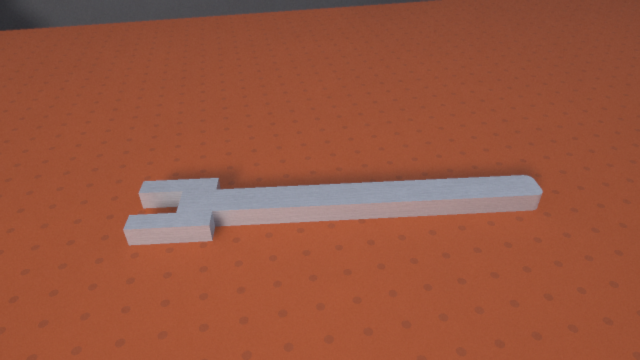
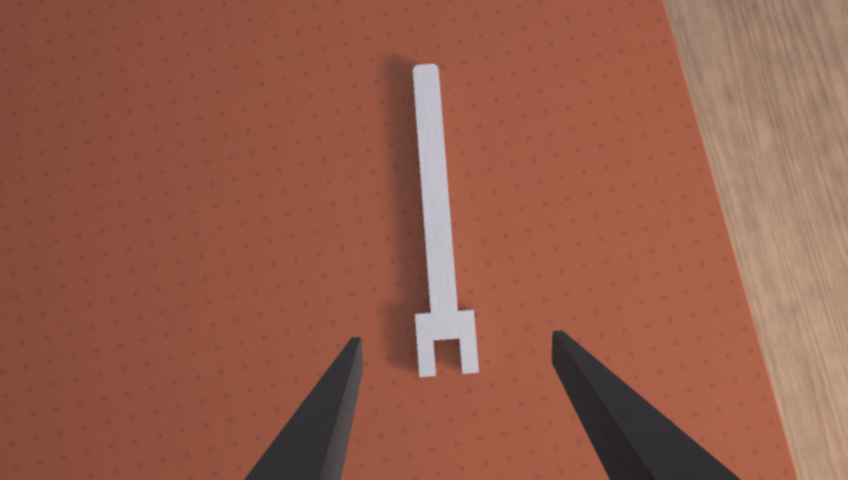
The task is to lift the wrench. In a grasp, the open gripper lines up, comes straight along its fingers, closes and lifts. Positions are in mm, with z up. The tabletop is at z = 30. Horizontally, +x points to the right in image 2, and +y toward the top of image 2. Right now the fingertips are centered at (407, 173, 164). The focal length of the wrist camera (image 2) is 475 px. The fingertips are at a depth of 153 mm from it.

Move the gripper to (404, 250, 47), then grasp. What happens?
The fingers miss it, and close on air.

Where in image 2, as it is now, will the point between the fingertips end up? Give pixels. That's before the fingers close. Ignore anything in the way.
(436, 187)

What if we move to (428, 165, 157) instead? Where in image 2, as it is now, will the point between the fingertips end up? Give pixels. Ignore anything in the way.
(517, 370)

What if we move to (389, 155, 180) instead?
(395, 421)

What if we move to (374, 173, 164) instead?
(354, 348)

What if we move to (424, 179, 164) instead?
(509, 330)

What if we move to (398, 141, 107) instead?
(425, 407)

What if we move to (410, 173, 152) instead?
(461, 344)

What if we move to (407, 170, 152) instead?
(454, 354)

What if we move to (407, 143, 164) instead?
(457, 446)
